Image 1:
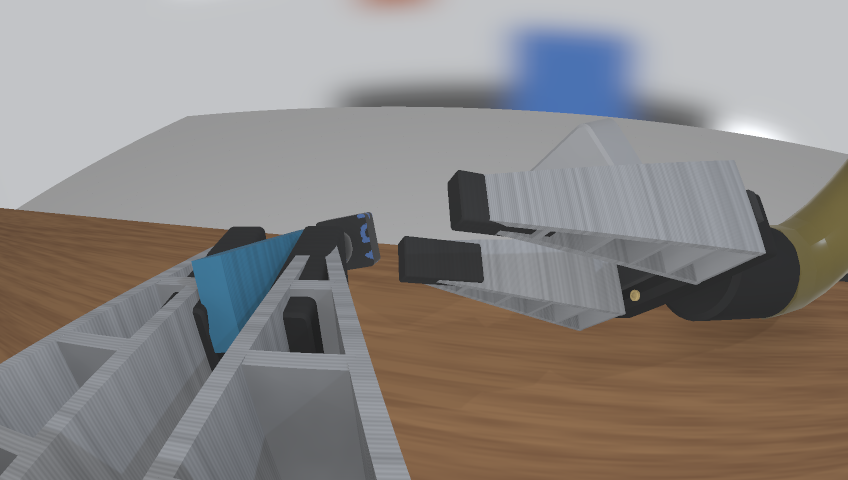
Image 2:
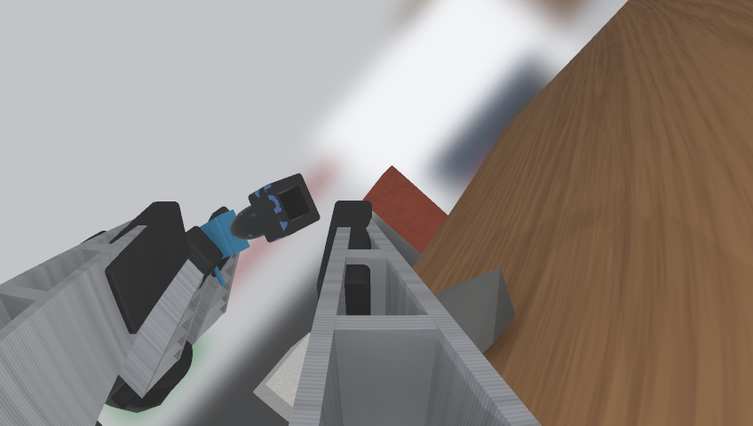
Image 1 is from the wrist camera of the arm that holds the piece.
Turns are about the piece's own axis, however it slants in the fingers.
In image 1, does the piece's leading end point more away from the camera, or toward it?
away
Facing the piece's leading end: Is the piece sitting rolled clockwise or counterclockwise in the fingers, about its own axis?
clockwise
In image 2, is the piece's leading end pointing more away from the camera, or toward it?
toward
